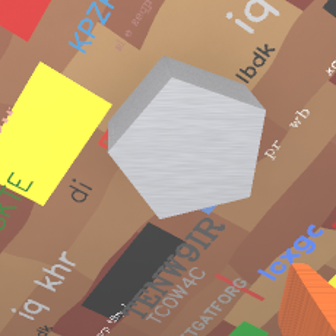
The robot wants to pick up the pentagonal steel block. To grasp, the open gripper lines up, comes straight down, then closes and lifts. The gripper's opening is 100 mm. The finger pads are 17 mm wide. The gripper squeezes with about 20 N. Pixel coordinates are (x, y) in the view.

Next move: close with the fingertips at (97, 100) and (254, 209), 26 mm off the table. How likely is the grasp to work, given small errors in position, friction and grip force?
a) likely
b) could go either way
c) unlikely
b
